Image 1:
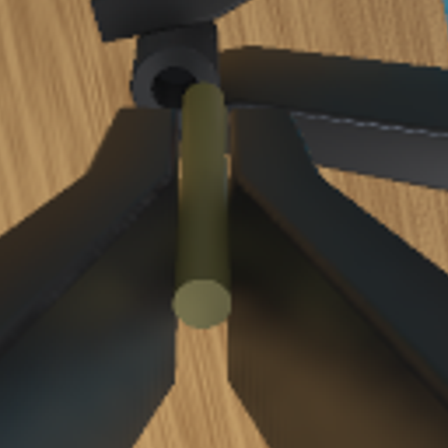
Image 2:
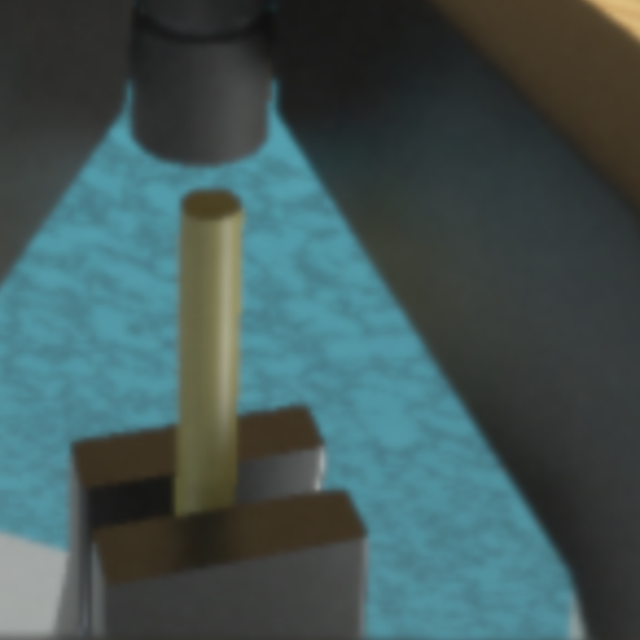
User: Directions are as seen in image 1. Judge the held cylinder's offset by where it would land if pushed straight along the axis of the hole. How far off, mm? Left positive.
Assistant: -3.9 mm
